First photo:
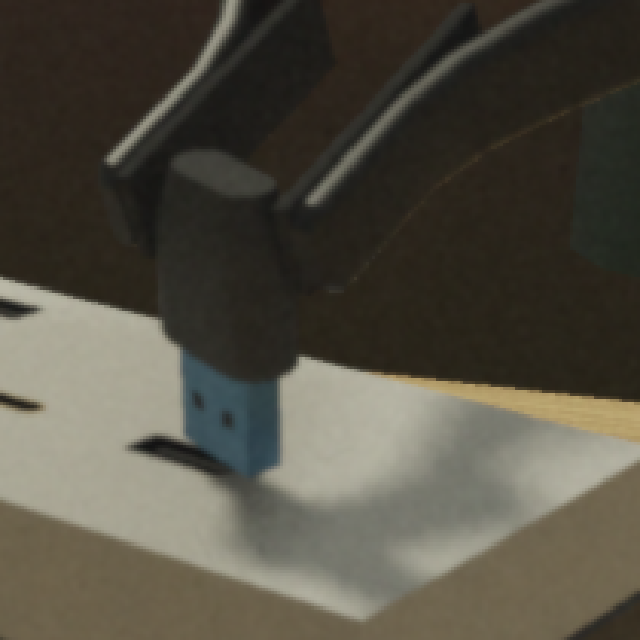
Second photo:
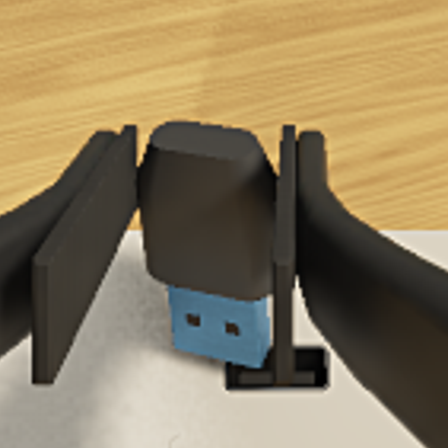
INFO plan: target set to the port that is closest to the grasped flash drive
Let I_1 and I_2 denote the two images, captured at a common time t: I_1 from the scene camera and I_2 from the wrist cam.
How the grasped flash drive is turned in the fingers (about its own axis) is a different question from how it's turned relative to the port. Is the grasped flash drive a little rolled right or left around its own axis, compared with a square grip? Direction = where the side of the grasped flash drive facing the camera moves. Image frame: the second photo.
left
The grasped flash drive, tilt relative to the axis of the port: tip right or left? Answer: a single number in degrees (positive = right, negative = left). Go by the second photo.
1.8
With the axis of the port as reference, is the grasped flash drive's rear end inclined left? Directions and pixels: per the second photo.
yes
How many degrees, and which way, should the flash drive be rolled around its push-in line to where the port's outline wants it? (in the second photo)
16.7° counterclockwise.
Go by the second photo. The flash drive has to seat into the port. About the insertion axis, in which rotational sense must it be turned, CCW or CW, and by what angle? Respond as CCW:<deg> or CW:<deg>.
CCW:16.7
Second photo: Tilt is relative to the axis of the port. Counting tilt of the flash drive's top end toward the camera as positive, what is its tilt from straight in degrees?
-7.7°
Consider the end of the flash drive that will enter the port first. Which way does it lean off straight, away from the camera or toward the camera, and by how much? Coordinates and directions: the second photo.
Toward the camera, 7.7°
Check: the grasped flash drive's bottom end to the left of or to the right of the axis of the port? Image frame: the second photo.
left
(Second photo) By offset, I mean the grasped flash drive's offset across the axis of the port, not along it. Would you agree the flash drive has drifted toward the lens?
No
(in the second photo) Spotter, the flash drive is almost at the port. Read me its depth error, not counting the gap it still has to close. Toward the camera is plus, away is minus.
-1.9 mm
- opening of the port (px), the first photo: (186, 454)
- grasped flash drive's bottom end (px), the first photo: (232, 452)
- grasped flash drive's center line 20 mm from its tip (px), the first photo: (226, 278)
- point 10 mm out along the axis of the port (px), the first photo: (187, 367)
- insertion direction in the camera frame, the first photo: [0.03, 0.90, 0.44]
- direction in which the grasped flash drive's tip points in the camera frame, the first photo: [0.08, 0.83, 0.55]
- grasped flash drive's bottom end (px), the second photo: (222, 345)
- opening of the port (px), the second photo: (277, 367)
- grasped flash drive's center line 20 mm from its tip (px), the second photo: (210, 217)
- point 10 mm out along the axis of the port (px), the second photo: (276, 314)
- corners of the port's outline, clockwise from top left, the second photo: (230, 348), (325, 348), (327, 387), (226, 387)
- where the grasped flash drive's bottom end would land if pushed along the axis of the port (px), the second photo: (223, 358)
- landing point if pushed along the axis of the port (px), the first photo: (231, 474)
